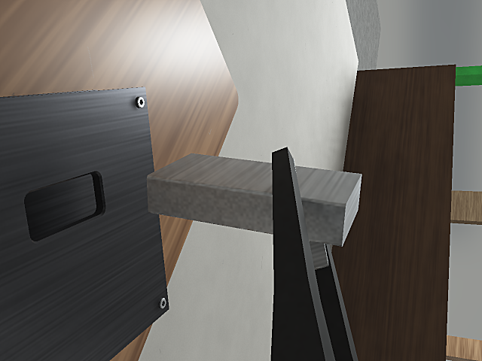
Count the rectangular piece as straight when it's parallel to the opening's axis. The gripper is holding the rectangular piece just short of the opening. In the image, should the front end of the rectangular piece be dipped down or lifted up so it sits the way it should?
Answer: down

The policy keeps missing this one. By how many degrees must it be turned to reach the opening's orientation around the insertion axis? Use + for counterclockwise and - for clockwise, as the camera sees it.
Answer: -3°

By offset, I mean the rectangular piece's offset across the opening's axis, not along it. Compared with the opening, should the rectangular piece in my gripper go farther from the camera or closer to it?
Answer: It should go closer to the camera.

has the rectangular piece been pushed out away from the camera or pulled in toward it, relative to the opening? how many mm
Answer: pushed out away from the camera, 13.5 mm

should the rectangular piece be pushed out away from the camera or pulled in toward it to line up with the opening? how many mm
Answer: pulled in toward the camera, 13.5 mm

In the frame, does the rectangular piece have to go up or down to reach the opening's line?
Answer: It has to go down in the frame.

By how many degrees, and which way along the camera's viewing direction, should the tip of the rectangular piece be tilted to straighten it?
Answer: 4° away from the camera

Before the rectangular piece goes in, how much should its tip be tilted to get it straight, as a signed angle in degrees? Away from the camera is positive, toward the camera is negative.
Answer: +4°

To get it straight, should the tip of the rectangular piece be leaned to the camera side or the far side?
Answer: Lean it 4° to the far side.

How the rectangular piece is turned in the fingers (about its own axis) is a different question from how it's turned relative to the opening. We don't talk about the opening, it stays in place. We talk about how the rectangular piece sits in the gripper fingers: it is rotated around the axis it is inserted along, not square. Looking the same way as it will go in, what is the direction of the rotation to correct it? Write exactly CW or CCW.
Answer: CCW

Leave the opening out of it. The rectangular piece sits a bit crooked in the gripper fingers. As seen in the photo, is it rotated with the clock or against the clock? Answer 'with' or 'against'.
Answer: with
